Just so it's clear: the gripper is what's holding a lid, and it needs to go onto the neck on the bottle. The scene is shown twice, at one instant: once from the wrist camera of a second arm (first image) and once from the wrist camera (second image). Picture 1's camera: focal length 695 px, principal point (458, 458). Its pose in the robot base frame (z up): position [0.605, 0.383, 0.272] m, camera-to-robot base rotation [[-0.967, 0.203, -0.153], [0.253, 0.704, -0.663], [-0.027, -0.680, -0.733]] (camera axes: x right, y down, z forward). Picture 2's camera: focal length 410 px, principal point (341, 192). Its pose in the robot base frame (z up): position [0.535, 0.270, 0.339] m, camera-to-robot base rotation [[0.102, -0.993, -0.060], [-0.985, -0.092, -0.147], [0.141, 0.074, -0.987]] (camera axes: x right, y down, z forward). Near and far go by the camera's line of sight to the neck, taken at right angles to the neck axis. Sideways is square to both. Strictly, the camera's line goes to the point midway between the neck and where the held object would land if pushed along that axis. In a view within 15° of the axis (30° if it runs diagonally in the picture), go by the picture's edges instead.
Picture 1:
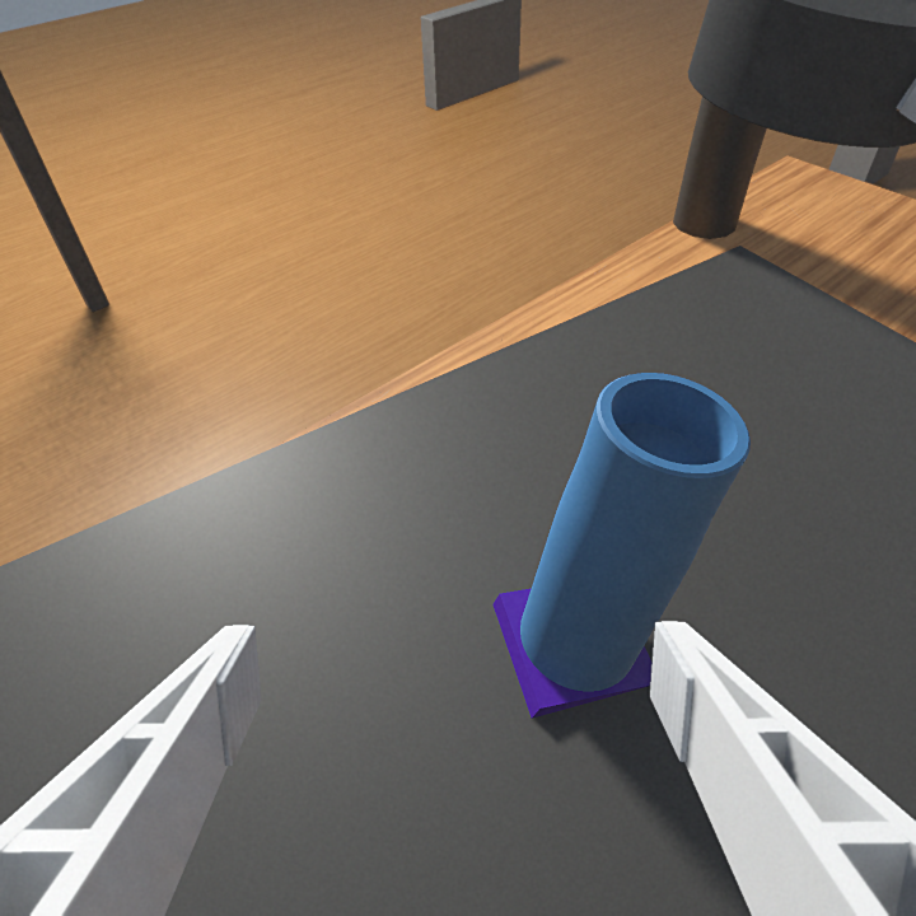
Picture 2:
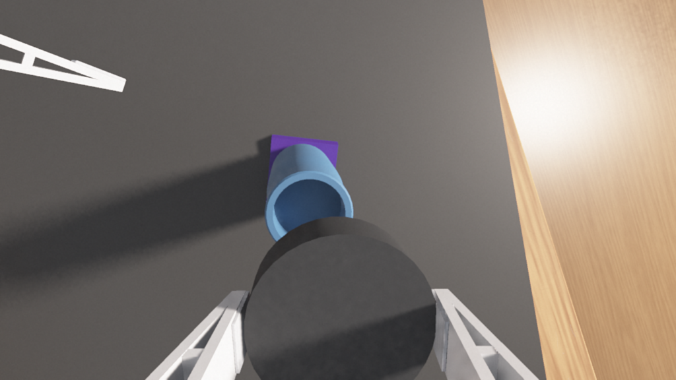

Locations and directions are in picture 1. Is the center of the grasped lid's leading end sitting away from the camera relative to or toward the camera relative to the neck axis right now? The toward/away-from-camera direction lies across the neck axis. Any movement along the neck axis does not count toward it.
away

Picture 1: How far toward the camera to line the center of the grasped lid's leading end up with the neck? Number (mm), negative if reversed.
4.0

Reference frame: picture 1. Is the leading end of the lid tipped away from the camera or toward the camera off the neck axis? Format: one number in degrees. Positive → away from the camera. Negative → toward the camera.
3

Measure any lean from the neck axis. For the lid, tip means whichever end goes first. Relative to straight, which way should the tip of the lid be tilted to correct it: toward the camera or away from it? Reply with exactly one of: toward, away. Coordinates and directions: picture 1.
toward

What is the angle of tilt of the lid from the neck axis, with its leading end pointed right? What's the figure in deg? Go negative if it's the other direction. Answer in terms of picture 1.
1
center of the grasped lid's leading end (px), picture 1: (808, 95)
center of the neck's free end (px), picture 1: (673, 419)
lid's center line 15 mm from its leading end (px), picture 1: (842, 14)
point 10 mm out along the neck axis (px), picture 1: (685, 393)
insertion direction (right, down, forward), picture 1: [-0.11, 0.70, 0.70]
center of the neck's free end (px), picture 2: (309, 214)
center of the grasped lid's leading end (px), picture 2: (336, 296)
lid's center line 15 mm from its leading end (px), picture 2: (340, 319)
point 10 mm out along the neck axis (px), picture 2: (310, 220)
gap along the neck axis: 89.1 mm
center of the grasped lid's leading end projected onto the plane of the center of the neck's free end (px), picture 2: (317, 218)
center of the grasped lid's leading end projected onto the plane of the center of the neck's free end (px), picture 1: (671, 409)

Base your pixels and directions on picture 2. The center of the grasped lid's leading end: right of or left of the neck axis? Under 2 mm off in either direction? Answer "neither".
right

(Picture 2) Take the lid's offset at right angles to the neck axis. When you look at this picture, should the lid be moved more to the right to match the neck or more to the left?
left
